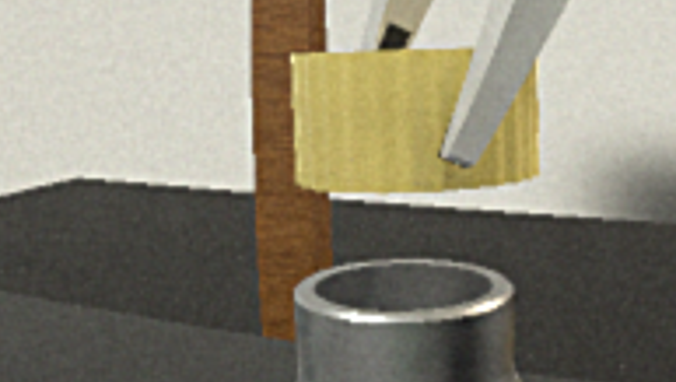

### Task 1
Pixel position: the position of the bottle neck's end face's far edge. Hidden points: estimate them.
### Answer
[403, 259]

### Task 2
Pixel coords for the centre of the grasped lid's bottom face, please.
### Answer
[418, 176]

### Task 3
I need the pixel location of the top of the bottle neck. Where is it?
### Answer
[403, 285]

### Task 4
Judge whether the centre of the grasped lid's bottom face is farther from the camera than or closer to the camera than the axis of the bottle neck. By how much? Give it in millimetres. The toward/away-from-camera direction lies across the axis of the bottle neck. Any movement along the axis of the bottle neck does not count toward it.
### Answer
Unclear from this view: probably between 8 mm closer and 5 mm farther. A closer look or another angle would help.

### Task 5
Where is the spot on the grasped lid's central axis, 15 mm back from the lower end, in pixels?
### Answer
[416, 109]

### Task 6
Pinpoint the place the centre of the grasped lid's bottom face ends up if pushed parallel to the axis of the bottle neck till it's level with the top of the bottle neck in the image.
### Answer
[420, 284]

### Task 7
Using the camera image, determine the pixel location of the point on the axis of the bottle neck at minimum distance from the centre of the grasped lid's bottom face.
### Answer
[400, 177]

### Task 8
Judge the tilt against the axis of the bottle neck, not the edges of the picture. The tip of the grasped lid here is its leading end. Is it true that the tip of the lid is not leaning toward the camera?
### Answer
No

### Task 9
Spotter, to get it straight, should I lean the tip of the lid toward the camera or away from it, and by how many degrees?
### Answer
Away from the camera, 3°

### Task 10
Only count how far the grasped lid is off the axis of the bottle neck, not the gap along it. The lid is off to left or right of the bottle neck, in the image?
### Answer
Right

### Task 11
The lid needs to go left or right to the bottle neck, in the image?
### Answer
Left

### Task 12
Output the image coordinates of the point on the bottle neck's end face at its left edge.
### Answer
[298, 287]

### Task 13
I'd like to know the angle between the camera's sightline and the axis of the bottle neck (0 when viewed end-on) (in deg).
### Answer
75

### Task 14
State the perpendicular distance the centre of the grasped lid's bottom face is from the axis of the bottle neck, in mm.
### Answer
4
